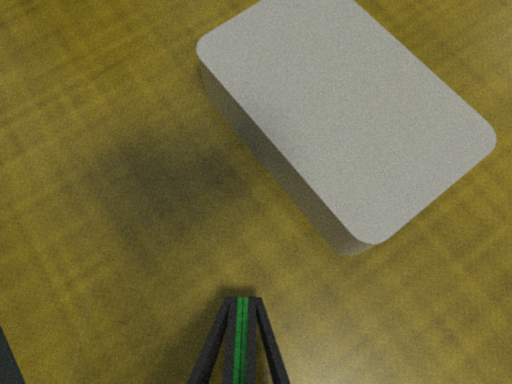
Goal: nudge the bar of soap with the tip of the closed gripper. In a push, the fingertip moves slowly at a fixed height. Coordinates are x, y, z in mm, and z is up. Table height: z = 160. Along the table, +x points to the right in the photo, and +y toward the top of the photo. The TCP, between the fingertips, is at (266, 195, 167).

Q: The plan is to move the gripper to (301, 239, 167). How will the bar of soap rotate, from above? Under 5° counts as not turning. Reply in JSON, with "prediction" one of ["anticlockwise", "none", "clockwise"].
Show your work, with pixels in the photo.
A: The push goes from (243, 303) to (358, 155).
In the photo, it goes mostly up.
The center of mass is at (330, 111). Projected to the push's height, it's at (328, 118).
The push's line passes right of the center of mass.
Pushing up, right of the center of mass, turns it counterclockwise.
Answer: {"prediction": "anticlockwise"}
